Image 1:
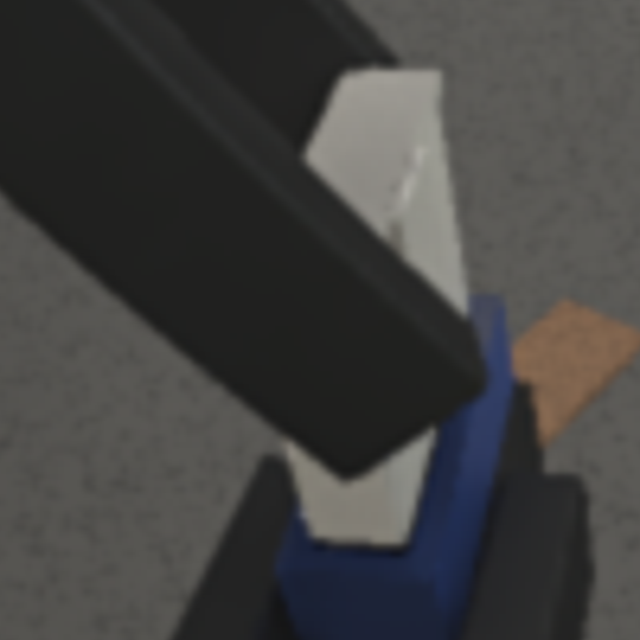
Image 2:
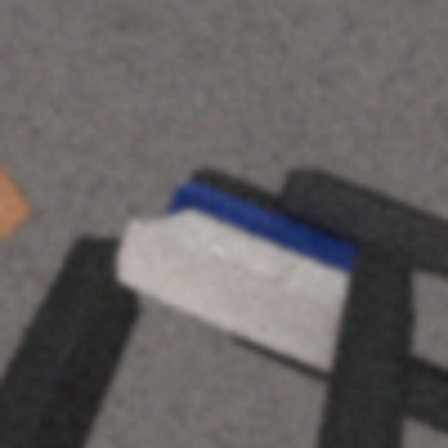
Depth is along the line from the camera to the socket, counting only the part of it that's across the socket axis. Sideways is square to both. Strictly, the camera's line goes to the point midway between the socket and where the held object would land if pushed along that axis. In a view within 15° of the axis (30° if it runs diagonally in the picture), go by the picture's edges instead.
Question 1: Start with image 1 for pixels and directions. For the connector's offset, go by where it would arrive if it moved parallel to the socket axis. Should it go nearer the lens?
No
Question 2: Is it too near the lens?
Yes
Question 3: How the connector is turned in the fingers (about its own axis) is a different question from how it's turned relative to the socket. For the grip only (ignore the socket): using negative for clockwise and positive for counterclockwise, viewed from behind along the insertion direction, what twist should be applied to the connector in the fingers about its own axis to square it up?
21°
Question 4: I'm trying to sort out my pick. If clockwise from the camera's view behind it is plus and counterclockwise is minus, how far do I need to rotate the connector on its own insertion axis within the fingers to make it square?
-21°
